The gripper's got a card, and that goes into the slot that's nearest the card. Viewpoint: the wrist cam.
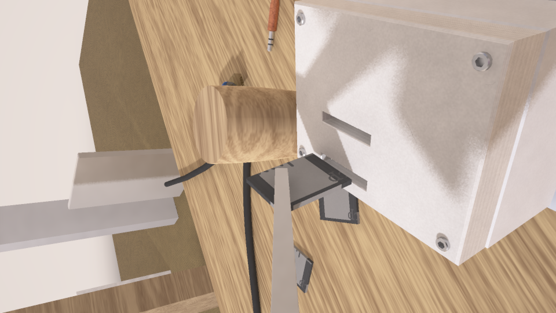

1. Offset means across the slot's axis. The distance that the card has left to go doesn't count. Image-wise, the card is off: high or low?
High

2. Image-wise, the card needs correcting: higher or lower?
Lower

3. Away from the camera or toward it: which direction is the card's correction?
Toward the camera.

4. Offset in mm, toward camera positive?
-3.8 mm

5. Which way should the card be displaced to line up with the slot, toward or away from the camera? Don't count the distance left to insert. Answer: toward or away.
toward
